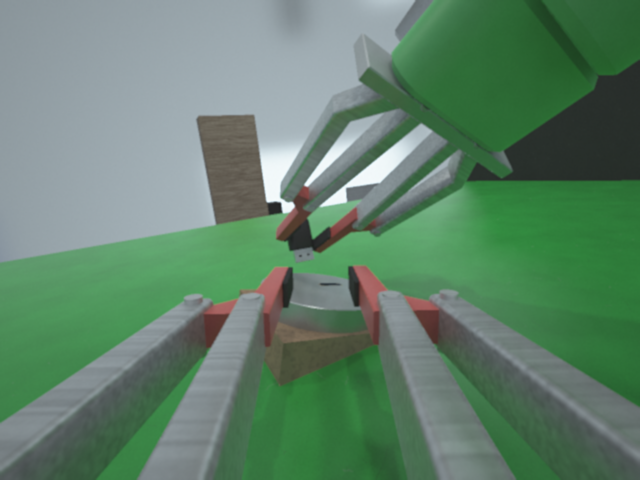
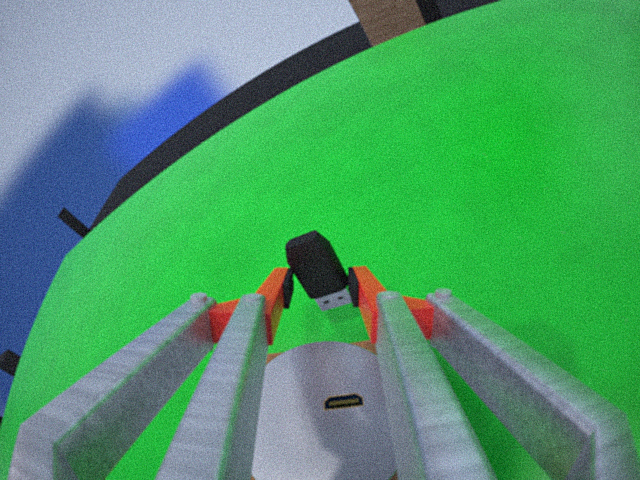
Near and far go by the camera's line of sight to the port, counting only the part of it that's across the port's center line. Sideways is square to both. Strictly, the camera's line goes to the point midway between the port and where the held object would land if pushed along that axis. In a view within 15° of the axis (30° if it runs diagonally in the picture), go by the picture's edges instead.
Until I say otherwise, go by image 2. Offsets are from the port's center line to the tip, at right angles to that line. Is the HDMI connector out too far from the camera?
Yes

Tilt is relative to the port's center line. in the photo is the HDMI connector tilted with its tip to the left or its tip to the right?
right

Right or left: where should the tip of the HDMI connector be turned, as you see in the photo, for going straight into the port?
left

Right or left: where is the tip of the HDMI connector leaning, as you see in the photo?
right

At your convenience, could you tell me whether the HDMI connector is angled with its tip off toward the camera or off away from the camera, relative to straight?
Toward

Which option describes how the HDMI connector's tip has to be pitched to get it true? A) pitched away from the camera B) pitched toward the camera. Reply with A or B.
A

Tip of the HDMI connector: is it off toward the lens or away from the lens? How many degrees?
Toward the lens, 21°
